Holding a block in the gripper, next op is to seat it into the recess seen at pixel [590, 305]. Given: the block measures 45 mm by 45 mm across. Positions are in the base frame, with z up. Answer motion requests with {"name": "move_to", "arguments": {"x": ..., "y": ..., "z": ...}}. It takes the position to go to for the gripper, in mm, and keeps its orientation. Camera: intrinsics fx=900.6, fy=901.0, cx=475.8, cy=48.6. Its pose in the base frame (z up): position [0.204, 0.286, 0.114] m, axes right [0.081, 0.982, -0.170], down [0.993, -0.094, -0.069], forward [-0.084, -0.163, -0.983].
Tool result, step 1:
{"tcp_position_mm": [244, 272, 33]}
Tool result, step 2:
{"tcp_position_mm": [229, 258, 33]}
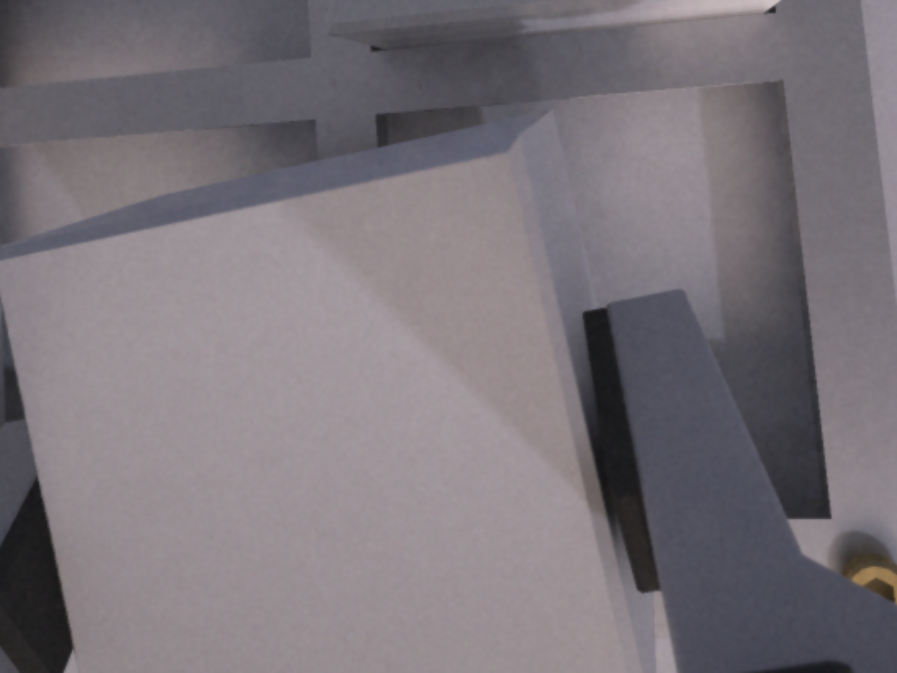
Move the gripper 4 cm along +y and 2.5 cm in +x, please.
{"name": "move_to", "arguments": {"x": 254, "y": 298, "z": 33}}
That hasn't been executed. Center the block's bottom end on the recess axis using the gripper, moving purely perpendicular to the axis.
{"name": "move_to", "arguments": {"x": 226, "y": 279, "z": 33}}
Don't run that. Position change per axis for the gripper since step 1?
[-15, -14, 0]
